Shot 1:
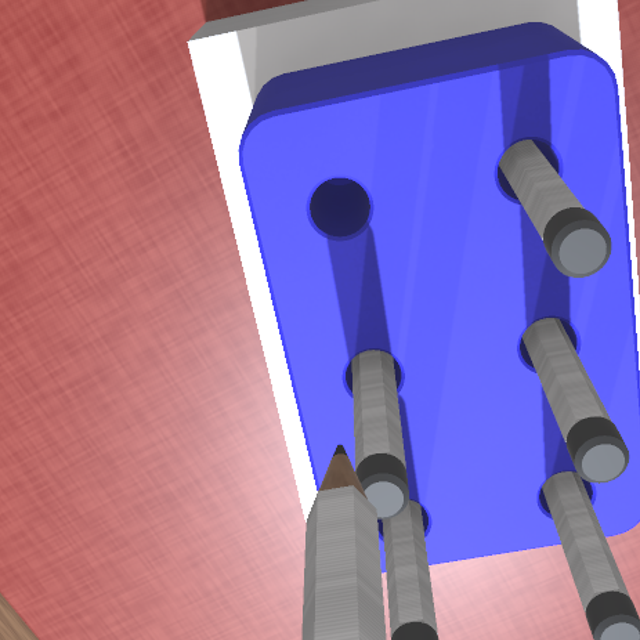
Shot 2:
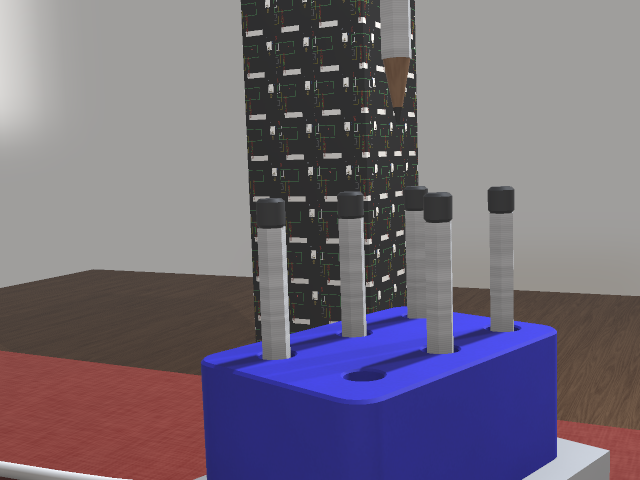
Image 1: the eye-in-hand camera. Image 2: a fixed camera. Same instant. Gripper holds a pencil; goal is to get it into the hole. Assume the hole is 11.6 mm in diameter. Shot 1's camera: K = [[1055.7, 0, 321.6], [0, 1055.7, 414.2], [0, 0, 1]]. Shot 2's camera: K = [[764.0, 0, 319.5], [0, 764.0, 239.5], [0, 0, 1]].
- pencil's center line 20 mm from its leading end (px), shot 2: x=396, y=50
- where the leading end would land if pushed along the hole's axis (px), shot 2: x=403, y=365
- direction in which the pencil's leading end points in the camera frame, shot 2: [0.04, 0.99, 0.10]
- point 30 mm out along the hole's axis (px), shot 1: x=340, y=257
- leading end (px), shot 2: x=398, y=123
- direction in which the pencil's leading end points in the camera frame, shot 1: [0.01, -0.45, 0.89]
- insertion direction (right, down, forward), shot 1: [0.01, -0.45, 0.89]
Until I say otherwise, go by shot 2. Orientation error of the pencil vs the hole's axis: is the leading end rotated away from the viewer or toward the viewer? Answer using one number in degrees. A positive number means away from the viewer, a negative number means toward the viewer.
0
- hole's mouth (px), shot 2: x=363, y=374
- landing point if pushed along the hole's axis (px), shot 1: x=339, y=280
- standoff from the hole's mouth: 0.069 m
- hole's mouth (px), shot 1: x=340, y=208
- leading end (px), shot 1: x=340, y=446
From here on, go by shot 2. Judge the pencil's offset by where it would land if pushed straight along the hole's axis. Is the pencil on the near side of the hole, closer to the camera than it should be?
No
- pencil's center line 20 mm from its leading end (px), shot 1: x=341, y=525
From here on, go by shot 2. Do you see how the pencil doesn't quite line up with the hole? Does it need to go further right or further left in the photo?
It needs to go further left.
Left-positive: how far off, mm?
-11 mm
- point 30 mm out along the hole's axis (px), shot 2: x=360, y=268
